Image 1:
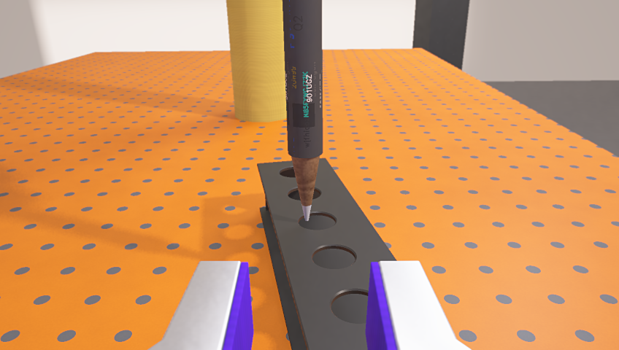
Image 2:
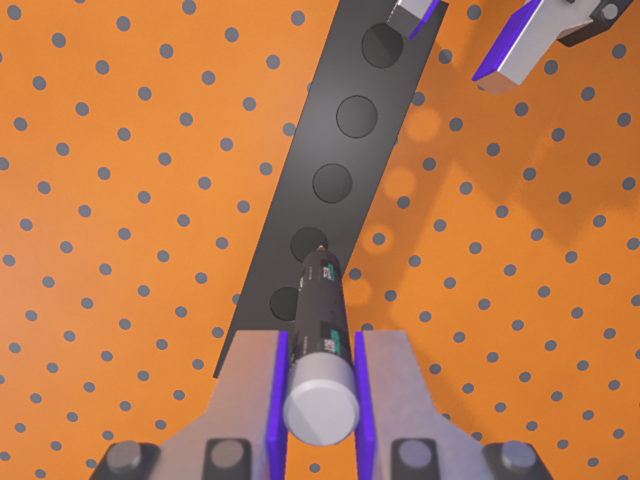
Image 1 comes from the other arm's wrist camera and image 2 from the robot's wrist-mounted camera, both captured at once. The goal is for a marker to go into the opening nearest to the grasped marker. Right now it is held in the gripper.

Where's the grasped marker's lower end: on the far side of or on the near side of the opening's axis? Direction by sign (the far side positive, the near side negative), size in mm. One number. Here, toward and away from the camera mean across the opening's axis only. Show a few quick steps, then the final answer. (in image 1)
Image 1: leading end at (306, 220), opening at (316, 220)
Image 2: leading end at (321, 247), opening at (309, 246)
Let g be the gap along the axis, d the offset away from image 1's camera, and s the offset to the right in image 1
s ≈ -4.4 mm
In image 1 it looks 0.0 mm out along the axis: 0.88 g + 0.47 d + 0.01 s = 0.0
In image 2 it looks -0.2 mm out along the axis: 0.25 g + 0.88 d - 0.4 s = -0.2
Solving: g = 1.5 mm, d = -2.6 mm
Final answer: -2.6

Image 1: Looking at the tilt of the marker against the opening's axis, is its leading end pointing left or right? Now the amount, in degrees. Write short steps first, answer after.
Leading end at (306, 220)
50 mm back along its center line: (304, 106)
If it were straight, that would be at (305, 106)
The difference has a component of 0.6 px left
At about 2.57 px/mm, that's 0.6 / 2.57 = 0.2 mm
Its tail end leans asin(0.2 / 50) = 0° that way
Final answer: 0°

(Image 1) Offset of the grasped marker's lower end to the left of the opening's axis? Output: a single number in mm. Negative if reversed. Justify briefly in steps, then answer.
Leading end at (306, 220), opening at (316, 220)
Gap along the axis ≈ 1.5 mm
Pushed straight in, it lands at (306, 223)
Its miss has a component of 10.1 px left
Scale that way ≈ 2.3 px/mm
Offset = 10.1 / 2.3 = 4.4 mm
Final answer: 4.4
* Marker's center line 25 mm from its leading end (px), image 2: (321, 263)
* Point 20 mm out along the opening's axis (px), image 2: (308, 258)
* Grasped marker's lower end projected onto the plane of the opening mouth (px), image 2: (321, 246)
